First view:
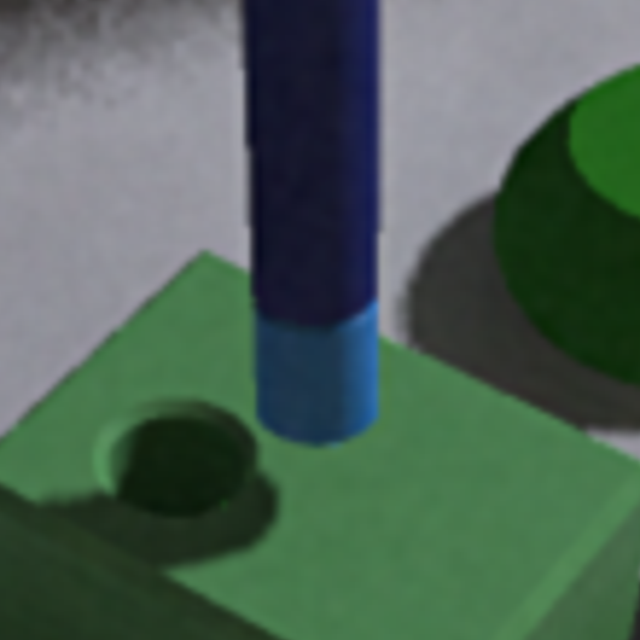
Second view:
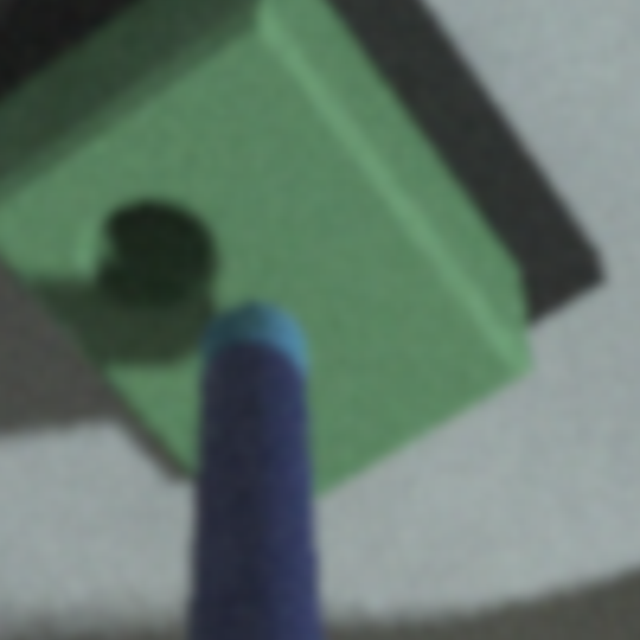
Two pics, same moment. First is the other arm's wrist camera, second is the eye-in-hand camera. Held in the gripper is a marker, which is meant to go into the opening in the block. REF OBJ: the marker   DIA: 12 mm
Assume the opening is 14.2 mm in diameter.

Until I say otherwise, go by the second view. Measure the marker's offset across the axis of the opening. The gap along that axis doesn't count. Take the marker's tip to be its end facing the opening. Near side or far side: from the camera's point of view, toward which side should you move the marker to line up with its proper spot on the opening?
Near side

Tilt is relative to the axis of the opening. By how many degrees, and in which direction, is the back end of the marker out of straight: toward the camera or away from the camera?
10°, toward the camera

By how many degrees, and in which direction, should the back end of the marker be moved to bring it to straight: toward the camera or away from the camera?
10°, away from the camera

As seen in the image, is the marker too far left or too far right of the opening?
Too far right
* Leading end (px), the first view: [317, 416]
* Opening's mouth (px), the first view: [176, 456]
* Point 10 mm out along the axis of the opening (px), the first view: [176, 385]
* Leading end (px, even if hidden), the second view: [252, 348]
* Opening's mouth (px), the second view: [149, 260]
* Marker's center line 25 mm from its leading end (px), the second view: [253, 426]
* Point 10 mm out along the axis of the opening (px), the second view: [145, 301]
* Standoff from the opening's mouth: 8.5 mm
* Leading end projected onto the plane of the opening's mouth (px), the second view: [253, 313]
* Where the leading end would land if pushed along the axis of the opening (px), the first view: [314, 476]
